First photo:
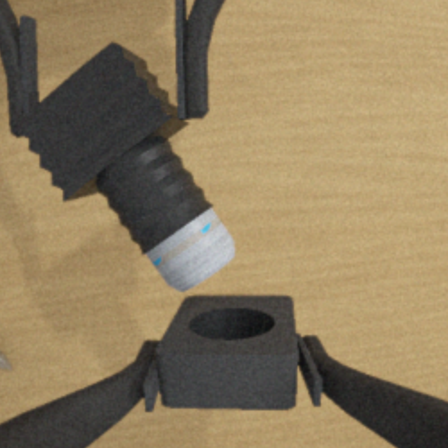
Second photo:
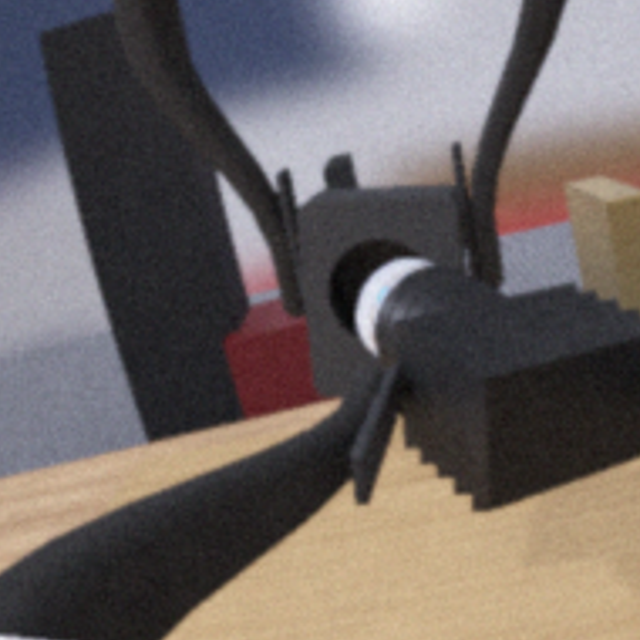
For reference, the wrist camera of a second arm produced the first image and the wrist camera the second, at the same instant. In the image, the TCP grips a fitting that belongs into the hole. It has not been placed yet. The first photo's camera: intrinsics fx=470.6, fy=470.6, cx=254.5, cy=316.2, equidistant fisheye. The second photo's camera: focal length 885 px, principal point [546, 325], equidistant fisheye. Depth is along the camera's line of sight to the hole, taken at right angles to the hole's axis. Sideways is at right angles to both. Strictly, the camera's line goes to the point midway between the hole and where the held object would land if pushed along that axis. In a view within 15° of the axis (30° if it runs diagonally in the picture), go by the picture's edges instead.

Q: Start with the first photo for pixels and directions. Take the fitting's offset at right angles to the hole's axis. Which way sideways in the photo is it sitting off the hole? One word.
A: left
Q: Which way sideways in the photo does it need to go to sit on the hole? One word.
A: right
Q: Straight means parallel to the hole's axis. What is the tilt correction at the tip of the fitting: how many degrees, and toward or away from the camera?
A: 6° away from the camera
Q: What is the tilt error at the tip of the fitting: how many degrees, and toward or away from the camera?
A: 6° toward the camera
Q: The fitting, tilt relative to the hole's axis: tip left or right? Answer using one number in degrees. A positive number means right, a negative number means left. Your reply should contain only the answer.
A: +32
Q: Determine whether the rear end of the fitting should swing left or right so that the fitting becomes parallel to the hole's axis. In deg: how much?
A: 32 degrees right
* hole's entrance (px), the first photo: [232, 322]
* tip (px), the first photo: [207, 272]
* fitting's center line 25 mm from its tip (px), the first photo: [156, 199]
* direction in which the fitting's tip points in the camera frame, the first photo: [0.55, 0.80, 0.25]
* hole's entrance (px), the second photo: [381, 292]
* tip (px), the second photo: [399, 306]
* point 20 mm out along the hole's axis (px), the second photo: [367, 320]
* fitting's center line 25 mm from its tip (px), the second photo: [455, 340]
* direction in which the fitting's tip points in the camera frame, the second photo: [-0.56, -0.28, 0.78]
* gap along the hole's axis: 15.5 mm
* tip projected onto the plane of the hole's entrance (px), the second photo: [408, 285]
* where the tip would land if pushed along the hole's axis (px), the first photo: [210, 324]
